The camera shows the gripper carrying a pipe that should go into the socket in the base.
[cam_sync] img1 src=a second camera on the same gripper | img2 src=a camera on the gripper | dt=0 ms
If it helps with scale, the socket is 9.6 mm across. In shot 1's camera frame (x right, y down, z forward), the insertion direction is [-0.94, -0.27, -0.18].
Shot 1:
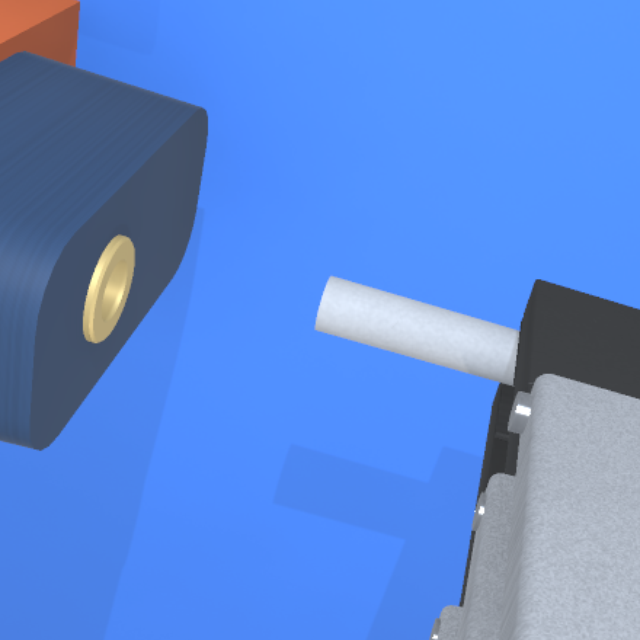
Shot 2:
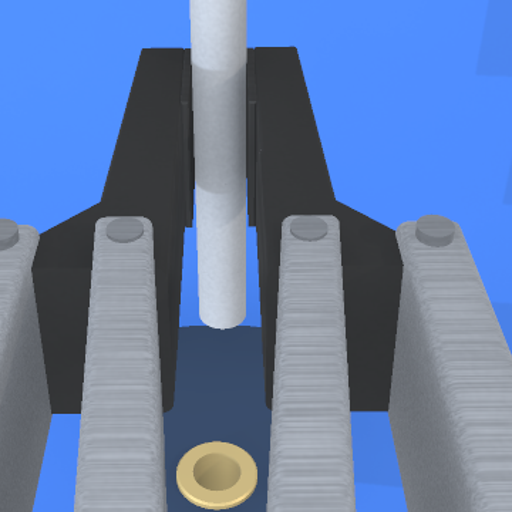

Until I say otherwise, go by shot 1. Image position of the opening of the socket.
(114, 290)
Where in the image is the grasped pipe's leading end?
(323, 302)
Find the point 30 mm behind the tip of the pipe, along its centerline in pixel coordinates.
(498, 353)
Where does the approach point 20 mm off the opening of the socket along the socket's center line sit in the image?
(251, 329)
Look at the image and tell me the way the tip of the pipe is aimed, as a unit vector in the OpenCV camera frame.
[-0.95, -0.27, -0.14]
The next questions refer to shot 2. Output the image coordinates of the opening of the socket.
(217, 471)
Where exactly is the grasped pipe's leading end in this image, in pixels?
(222, 312)
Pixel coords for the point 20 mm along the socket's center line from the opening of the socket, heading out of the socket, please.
(217, 396)
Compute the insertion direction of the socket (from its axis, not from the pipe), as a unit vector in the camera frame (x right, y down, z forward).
[-0.01, 0.88, 0.47]
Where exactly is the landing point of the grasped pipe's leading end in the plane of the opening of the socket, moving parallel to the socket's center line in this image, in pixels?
(221, 416)
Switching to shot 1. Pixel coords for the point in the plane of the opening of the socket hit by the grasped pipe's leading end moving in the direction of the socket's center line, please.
(149, 252)
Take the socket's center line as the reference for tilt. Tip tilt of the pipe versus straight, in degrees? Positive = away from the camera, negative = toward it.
+2.0°
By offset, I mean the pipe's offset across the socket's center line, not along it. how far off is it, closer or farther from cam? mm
farther, 13 mm
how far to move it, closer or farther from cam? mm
closer, 13 mm
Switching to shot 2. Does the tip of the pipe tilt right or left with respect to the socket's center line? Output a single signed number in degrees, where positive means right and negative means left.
1.1
